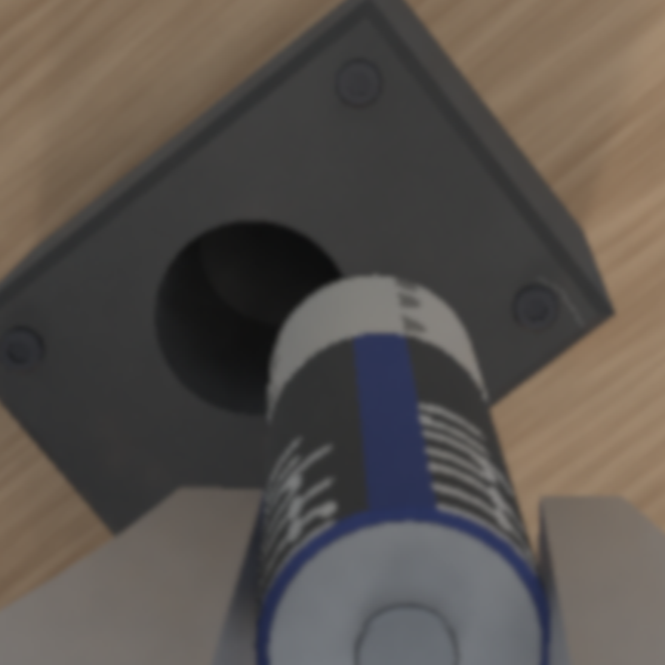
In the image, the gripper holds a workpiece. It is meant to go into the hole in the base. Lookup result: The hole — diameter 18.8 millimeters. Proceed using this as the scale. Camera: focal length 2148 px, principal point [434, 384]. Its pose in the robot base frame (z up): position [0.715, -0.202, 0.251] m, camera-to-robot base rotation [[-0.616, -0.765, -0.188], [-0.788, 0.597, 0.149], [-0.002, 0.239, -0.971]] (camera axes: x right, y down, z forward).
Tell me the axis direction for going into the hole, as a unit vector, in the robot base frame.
[0.00, 0.00, -1.00]

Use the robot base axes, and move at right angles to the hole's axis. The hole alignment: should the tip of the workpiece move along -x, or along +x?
+x

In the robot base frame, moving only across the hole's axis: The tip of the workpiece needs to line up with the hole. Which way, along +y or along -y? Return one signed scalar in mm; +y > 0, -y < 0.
+7.1

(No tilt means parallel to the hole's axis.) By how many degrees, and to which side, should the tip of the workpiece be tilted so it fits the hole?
3° to the right

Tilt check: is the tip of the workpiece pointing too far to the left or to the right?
left

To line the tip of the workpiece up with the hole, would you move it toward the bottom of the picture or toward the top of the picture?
Up

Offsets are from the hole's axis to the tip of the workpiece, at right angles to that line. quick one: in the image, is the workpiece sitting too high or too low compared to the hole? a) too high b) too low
b

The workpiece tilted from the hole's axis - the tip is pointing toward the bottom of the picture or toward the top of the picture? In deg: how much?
Up, 1°

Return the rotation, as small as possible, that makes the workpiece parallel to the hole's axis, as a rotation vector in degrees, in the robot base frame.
[-2, 3, 0]

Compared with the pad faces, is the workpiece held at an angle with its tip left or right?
Left
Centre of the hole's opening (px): [254, 318]
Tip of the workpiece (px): [373, 374]
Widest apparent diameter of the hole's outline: 201 px
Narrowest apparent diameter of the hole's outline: 193 px
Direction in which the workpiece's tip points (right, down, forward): [-0.06, -0.26, 0.96]
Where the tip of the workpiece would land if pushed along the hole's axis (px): [376, 350]
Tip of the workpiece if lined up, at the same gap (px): [245, 341]
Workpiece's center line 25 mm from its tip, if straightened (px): [363, 449]
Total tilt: 4°
